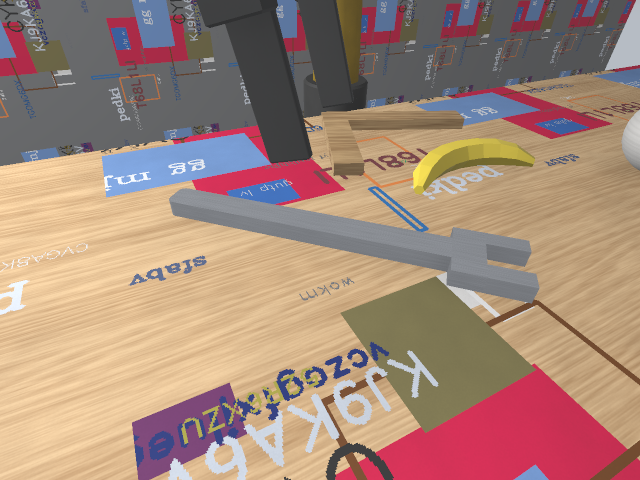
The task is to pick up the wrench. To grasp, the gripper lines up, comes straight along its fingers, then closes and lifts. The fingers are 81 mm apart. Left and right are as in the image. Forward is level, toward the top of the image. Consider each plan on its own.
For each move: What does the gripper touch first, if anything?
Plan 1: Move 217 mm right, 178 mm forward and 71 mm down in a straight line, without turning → The banana
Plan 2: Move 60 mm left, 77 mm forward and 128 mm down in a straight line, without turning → The table
